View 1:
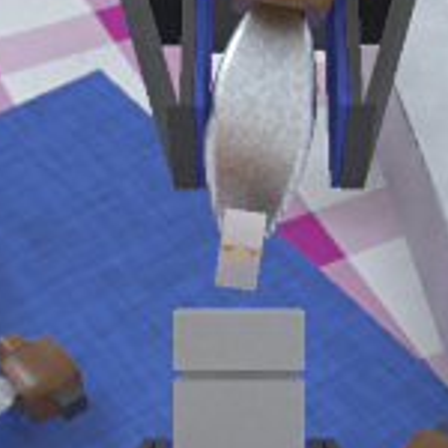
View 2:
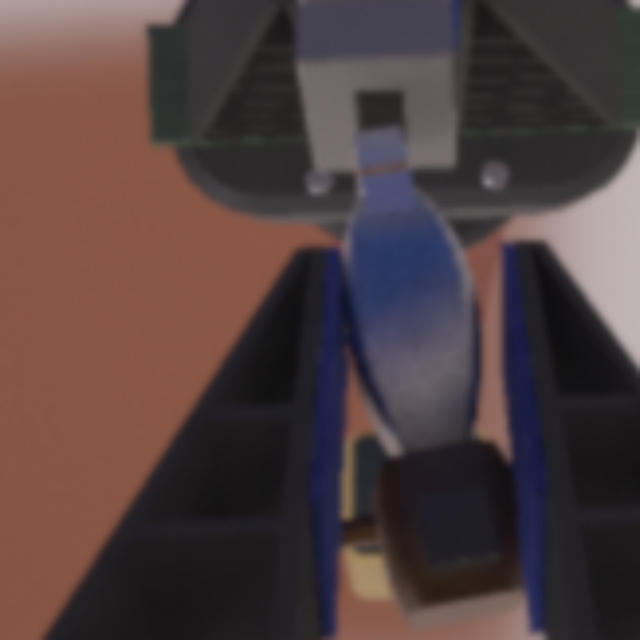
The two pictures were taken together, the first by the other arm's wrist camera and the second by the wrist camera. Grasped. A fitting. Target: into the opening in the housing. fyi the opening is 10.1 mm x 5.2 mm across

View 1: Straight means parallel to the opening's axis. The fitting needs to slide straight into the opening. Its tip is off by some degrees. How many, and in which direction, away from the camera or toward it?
6.7 degrees, away from the camera.

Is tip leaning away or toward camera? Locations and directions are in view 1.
away

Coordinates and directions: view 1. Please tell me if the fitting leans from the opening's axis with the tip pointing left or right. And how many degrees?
8.9° left

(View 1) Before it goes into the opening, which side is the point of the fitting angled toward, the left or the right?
It's angled toward the left.

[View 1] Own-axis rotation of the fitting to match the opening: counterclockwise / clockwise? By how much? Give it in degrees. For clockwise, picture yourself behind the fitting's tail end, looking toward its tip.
0.8° counterclockwise
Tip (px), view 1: (235, 286)
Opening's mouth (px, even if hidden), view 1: (238, 313)
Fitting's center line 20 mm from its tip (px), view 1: (260, 125)
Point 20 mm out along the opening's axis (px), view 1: (238, 155)
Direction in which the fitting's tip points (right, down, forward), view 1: [-0.16, 0.97, 0.16]
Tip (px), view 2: (377, 151)
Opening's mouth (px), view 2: (380, 118)
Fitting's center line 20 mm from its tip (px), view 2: (412, 329)
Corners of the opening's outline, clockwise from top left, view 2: (352, 91), (403, 89), (407, 144), (359, 146)
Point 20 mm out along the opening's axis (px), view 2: (382, 288)
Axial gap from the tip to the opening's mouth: 3.3 mm
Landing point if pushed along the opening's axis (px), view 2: (377, 124)
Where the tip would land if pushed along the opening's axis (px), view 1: (235, 312)
